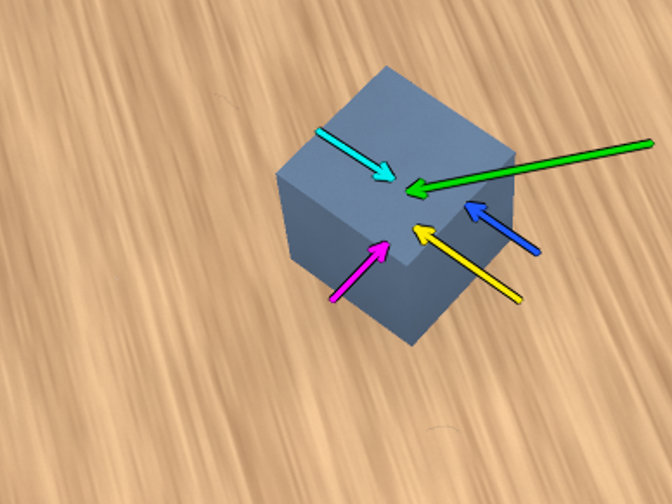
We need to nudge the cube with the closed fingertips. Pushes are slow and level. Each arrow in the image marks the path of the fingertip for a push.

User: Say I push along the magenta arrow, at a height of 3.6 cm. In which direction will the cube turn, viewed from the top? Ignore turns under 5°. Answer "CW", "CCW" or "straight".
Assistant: CCW
